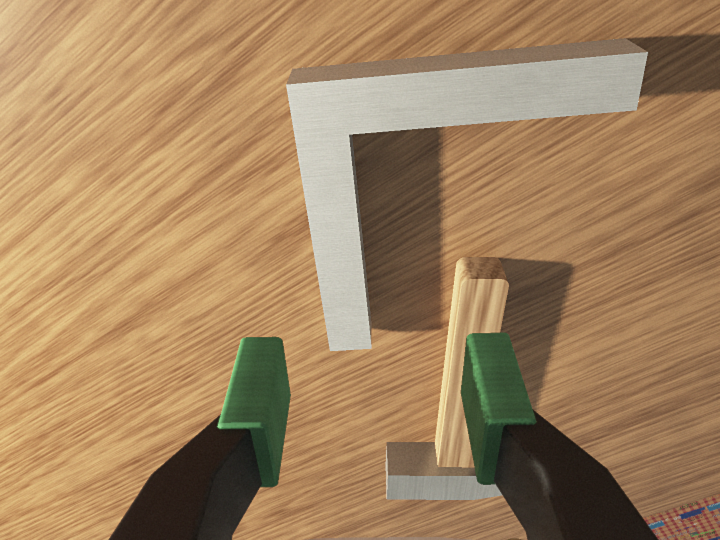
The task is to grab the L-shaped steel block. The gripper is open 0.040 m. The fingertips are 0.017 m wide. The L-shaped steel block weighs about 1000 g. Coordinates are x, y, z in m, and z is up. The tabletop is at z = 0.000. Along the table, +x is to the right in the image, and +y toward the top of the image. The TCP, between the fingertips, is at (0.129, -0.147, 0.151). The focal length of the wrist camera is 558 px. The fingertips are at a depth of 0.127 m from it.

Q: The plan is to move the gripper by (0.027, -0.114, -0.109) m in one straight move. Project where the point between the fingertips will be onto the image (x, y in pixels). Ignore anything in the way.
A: (422, 375)

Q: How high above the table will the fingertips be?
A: 0.042 m

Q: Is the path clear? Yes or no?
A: Yes

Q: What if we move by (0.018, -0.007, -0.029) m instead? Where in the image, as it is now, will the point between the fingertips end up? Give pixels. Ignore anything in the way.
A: (438, 311)

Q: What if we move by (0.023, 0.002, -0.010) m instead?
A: (468, 332)
